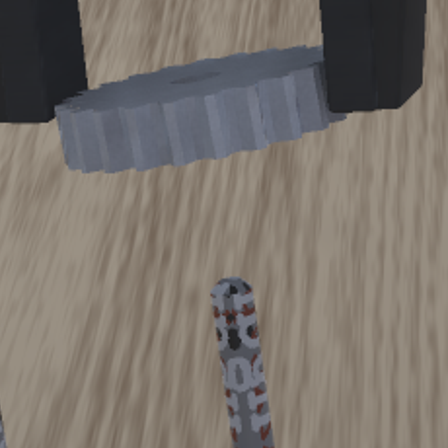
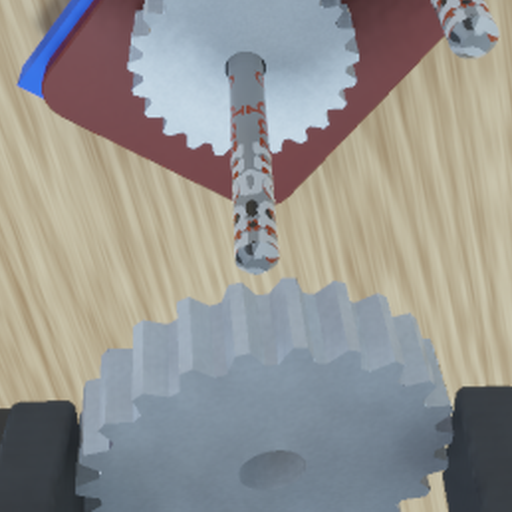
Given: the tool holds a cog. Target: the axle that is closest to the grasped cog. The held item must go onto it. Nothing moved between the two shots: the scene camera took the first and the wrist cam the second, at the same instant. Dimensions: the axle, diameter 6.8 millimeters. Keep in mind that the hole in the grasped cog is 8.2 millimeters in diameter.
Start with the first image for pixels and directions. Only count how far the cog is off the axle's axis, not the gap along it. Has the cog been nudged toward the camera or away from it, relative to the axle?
Toward it
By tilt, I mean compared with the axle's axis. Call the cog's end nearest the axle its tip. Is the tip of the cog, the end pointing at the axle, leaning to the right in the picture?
Yes
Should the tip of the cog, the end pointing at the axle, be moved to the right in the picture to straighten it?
No
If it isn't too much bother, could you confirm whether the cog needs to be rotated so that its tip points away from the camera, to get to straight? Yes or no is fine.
Yes
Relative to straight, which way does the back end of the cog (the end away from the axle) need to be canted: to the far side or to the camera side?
Camera side
